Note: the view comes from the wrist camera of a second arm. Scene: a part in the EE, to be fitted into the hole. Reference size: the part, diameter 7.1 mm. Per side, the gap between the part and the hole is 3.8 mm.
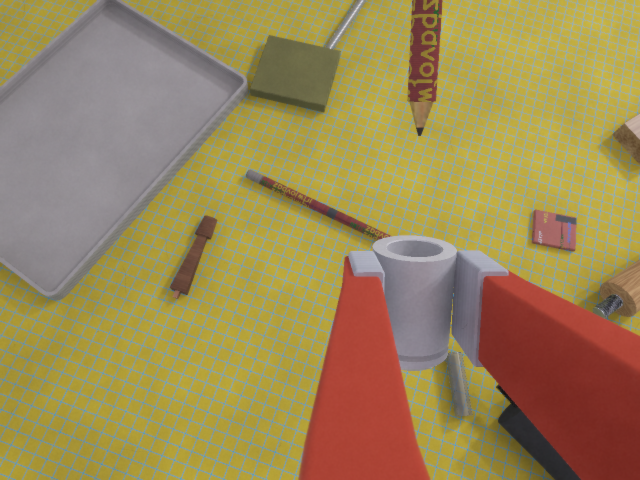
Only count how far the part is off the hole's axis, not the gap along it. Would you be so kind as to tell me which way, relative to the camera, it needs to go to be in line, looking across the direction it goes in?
Toward the camera
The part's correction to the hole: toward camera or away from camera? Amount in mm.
Toward camera, 1.8 mm.
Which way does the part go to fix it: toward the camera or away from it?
Toward the camera, 1.8 mm.
